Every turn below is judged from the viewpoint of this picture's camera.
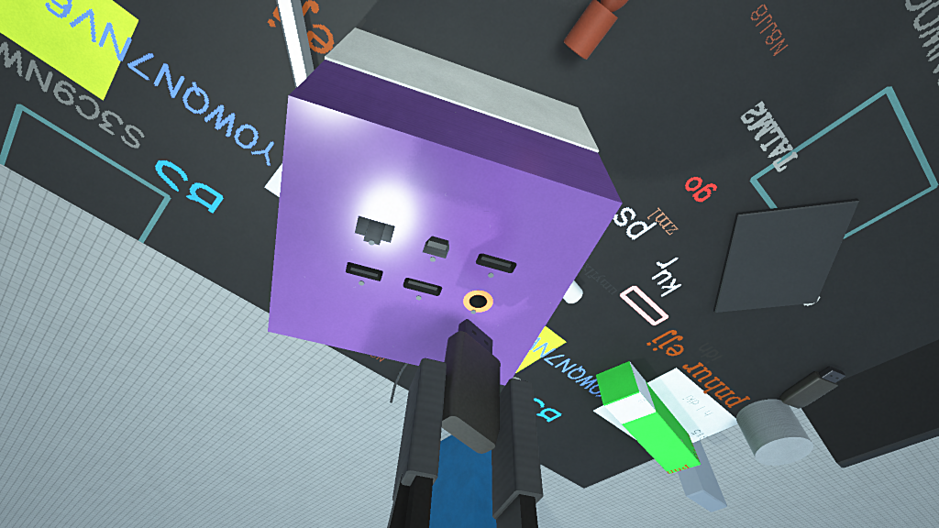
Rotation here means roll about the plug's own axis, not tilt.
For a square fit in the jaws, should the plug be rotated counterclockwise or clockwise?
counterclockwise
